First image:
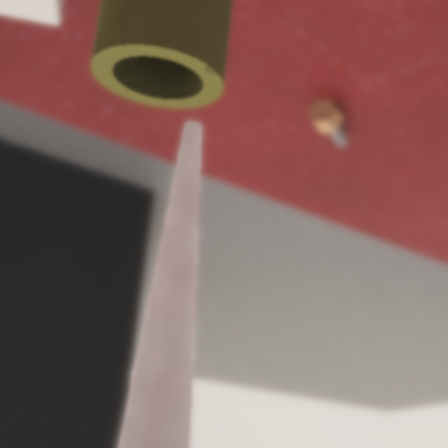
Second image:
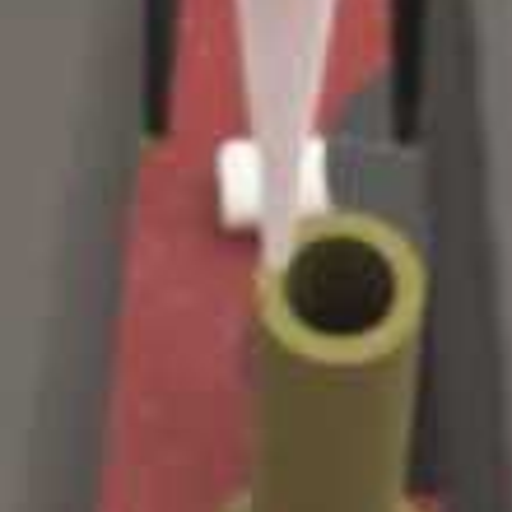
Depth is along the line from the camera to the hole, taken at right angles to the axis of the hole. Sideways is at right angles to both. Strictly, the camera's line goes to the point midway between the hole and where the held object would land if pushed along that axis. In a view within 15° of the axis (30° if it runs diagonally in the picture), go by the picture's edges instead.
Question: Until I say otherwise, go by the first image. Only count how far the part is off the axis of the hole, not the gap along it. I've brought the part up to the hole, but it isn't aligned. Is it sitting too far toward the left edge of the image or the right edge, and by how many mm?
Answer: The right edge, 4 mm
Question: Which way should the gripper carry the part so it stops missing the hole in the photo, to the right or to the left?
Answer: It should carry it to the left.
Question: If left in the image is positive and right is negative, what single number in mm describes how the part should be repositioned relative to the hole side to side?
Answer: +4 mm
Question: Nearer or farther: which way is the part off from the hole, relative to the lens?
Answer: Nearer
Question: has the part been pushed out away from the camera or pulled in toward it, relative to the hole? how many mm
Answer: pulled in toward the camera, 4 mm
